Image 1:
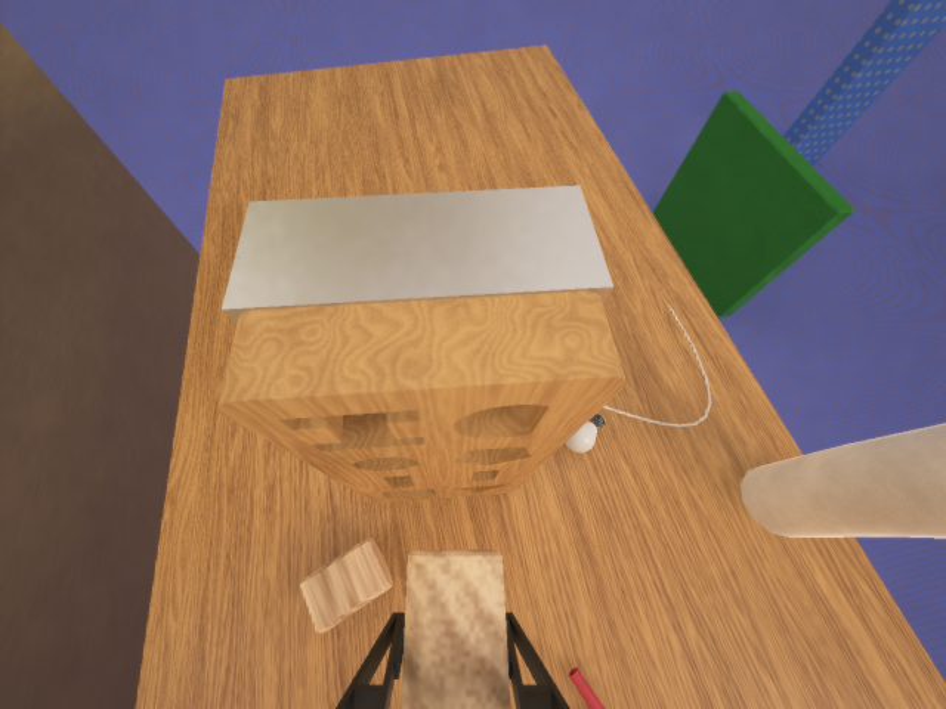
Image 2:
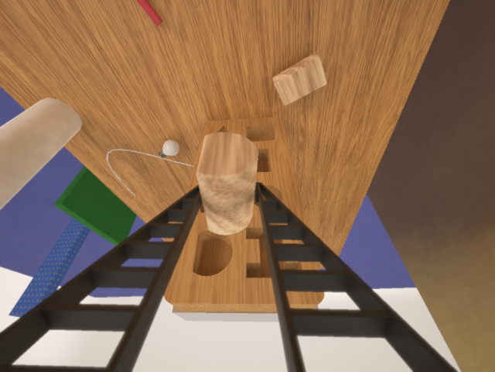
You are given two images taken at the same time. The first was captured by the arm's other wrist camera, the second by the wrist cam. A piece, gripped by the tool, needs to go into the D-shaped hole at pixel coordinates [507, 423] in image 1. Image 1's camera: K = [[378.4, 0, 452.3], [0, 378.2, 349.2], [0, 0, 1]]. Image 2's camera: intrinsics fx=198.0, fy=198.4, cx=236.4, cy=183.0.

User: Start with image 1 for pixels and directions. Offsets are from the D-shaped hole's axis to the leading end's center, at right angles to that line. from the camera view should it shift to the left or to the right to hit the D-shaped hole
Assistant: to the right

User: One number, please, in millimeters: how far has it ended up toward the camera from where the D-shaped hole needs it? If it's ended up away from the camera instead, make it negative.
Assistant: -10 mm

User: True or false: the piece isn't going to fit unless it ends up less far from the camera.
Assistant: True

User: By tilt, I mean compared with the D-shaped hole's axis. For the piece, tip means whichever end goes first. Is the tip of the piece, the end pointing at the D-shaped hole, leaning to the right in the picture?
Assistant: Yes

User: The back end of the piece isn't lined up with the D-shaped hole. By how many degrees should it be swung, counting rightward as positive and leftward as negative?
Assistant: +4.1°

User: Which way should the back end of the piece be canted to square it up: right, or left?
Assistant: It should be canted right.
